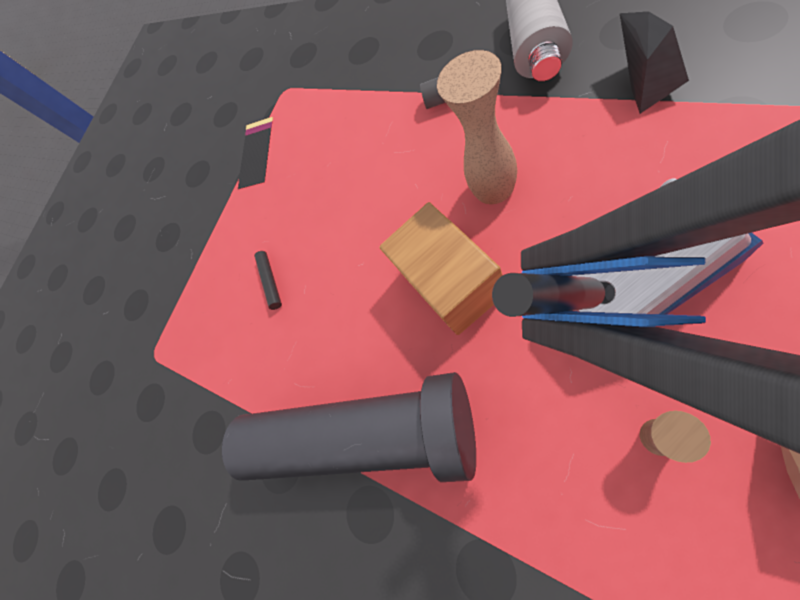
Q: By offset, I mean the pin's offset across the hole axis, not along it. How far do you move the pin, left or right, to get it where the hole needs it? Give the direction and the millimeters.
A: 13 mm left
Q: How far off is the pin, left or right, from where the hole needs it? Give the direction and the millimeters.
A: 13 mm right
